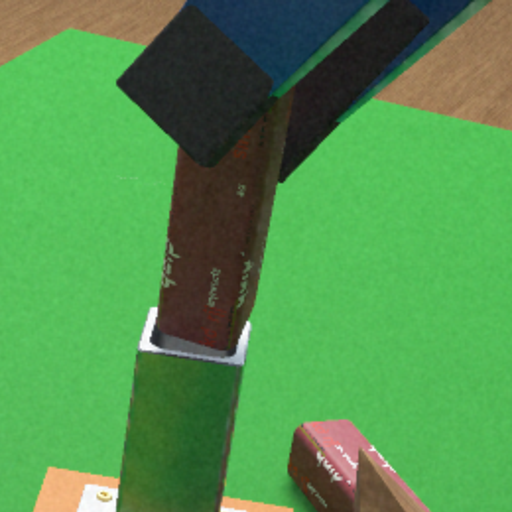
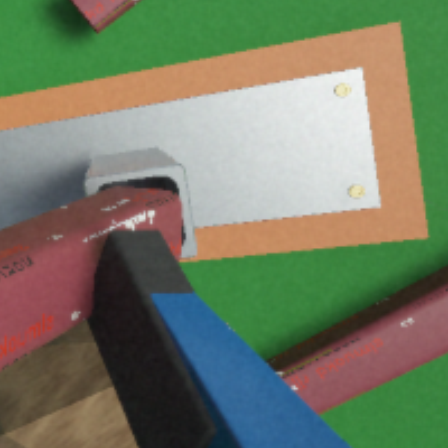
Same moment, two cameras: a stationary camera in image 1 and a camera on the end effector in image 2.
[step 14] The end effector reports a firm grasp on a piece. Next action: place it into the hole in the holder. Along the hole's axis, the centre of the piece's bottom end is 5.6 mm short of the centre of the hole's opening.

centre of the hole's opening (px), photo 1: (195, 334)
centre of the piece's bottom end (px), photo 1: (205, 311)
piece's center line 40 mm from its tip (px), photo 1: (226, 176)
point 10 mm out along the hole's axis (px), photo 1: (202, 290)
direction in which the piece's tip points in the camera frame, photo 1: [0.07, 0.57, 0.82]
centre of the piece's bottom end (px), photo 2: (141, 226)
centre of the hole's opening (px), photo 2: (139, 216)
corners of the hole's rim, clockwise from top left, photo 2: (92, 184), (176, 172), (187, 250), (104, 258)
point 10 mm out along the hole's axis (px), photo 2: (141, 223)
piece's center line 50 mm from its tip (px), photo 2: (20, 284)
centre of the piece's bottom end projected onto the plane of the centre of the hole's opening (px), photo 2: (140, 222)
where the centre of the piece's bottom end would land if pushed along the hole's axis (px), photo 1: (201, 336)

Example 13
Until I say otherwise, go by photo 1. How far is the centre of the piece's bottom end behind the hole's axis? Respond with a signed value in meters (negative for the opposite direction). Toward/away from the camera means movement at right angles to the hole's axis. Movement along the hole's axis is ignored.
-0.0001

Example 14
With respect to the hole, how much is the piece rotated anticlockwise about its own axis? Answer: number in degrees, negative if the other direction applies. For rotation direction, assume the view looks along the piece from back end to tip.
-10

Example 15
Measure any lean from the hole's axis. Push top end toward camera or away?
away

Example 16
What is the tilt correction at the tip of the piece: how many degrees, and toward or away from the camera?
25° toward the camera
